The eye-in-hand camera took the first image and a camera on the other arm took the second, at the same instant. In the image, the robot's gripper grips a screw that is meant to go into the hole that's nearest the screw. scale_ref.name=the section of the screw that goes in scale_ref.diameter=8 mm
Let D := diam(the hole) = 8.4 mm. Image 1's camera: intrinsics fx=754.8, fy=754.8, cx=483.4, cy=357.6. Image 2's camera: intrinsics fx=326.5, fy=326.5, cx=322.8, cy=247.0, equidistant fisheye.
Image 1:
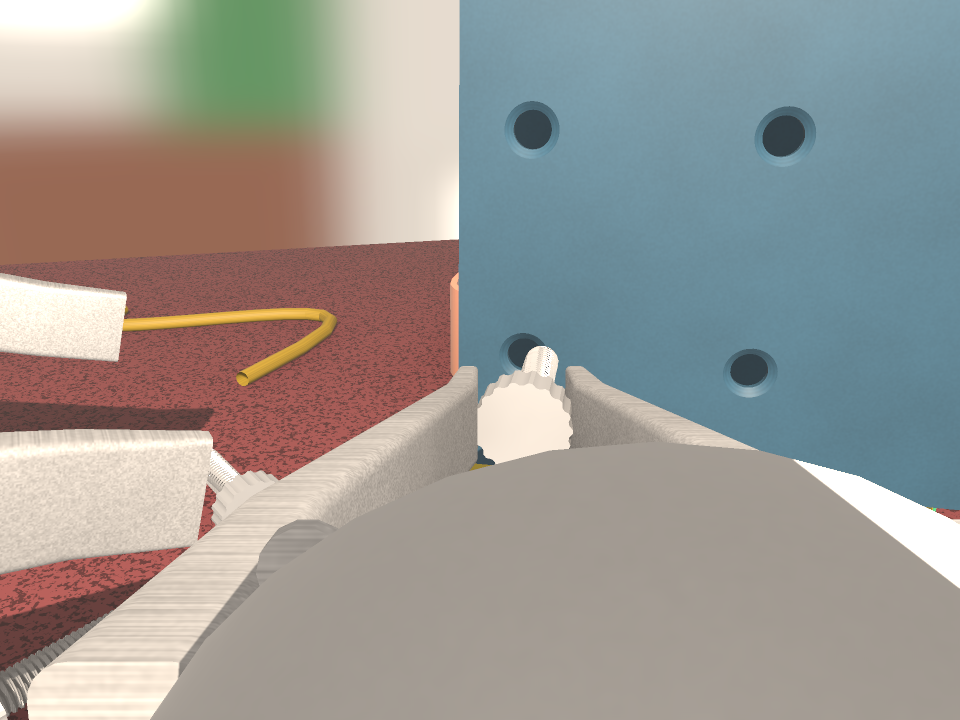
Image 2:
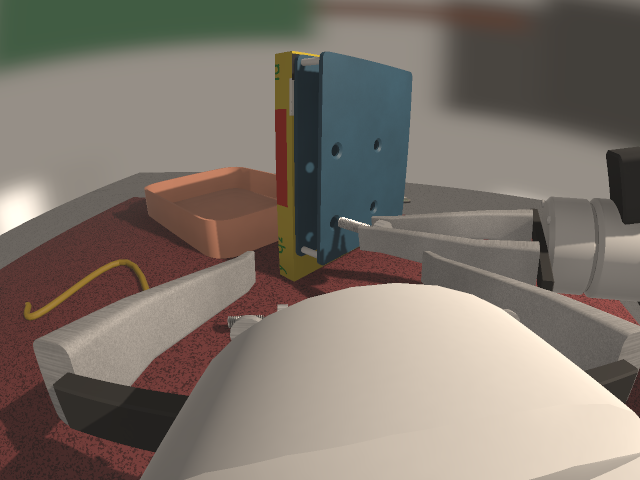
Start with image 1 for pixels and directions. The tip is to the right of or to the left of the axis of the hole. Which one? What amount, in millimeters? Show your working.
Tip at (541, 360), hole at (523, 356)
Gap along the axis ≈ 1.7 mm
Pushed straight in, it lands at (542, 358)
Its miss has a component of 18.4 px to the right
Scale that way ≈ 4.19 px/mm
Offset = 18.4 / 4.19 = 4.4 mm
So: Right, 4.4 mm
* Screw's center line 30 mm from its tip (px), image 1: (526, 412)
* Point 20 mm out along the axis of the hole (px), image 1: (512, 388)
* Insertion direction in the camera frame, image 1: [0.17, -0.34, 0.92]
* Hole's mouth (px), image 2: (335, 222)
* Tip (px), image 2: (340, 221)
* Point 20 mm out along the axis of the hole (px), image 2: (357, 230)
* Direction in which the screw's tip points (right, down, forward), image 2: [-0.76, -0.29, 0.59]
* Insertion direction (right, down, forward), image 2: [-0.76, -0.29, 0.59]
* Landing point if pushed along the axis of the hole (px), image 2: (338, 221)
